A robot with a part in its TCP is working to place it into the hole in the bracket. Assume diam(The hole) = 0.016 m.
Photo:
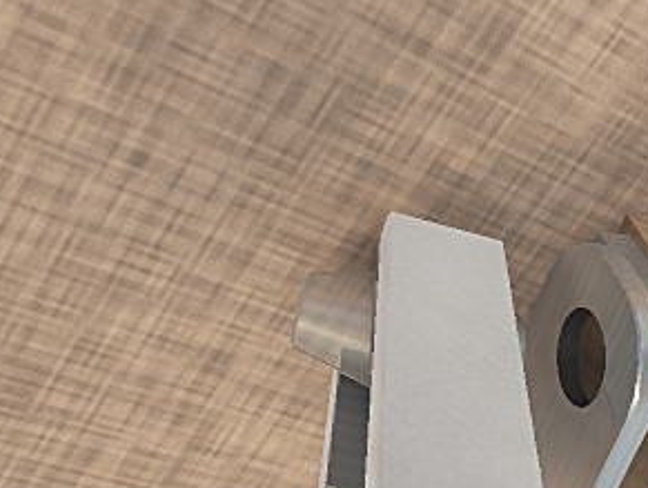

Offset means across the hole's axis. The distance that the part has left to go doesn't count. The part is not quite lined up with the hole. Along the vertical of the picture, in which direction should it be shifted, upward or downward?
Upward
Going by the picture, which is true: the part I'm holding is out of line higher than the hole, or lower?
lower
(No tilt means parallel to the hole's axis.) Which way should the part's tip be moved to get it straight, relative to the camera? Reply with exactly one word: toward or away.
away
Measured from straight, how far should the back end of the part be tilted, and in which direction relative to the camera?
9°, toward the camera
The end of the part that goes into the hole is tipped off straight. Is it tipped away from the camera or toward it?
toward
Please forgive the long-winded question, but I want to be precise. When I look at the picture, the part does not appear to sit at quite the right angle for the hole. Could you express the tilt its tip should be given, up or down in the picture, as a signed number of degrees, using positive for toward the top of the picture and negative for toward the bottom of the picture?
+9°
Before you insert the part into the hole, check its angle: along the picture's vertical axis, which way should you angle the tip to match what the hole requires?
Up
